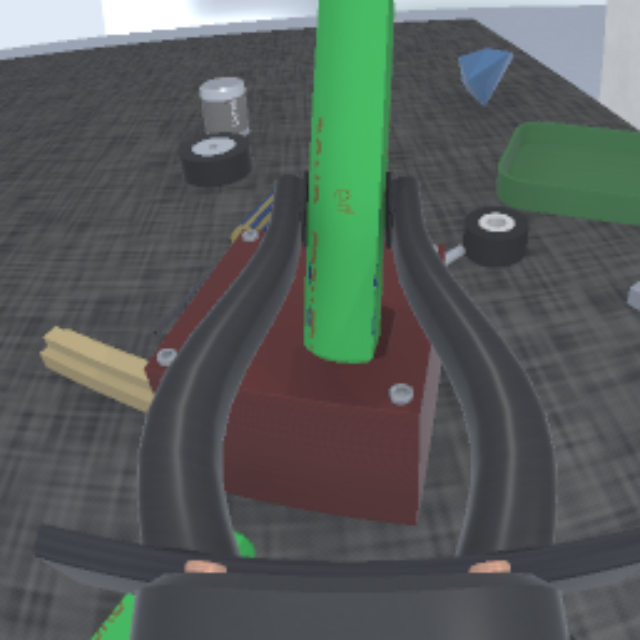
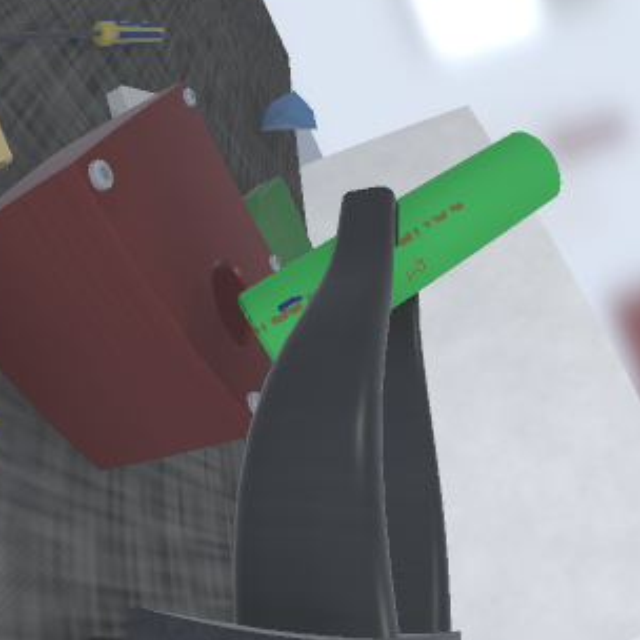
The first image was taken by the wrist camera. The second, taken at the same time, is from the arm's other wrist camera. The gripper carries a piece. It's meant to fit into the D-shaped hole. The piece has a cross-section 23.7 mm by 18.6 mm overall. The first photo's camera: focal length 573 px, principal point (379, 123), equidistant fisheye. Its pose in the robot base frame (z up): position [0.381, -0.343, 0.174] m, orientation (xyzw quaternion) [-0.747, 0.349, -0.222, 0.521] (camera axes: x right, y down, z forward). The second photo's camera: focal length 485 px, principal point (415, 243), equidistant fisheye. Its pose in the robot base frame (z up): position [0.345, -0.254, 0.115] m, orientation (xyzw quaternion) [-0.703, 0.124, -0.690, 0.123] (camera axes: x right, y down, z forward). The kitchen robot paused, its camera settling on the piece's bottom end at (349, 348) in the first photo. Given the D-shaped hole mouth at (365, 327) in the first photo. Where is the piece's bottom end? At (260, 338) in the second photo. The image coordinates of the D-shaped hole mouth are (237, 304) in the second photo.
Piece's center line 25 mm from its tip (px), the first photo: (353, 254)
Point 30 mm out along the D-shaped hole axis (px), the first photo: (360, 243)
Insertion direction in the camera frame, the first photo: [0.03, 0.93, 0.36]
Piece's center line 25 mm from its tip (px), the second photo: (345, 285)
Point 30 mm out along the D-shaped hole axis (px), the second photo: (334, 268)
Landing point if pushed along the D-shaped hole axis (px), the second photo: (227, 349)
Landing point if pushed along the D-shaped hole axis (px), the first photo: (352, 373)
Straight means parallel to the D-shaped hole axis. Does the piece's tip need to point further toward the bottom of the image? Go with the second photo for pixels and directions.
No
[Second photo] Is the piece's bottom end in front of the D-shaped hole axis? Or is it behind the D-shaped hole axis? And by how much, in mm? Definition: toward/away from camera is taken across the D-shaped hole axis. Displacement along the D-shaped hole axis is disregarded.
In front, 16 mm
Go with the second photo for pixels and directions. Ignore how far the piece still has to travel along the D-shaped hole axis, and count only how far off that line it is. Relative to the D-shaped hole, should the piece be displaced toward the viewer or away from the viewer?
Away from the viewer
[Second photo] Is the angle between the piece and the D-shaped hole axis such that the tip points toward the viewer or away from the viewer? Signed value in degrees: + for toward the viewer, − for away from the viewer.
20
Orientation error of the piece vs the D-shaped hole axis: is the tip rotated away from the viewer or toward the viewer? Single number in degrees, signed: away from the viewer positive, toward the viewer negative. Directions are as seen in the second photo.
-20
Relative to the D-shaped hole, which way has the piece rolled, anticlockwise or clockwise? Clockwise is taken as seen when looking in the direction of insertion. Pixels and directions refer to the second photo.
Anticlockwise
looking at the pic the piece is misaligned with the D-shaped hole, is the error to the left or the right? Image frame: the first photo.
to the left
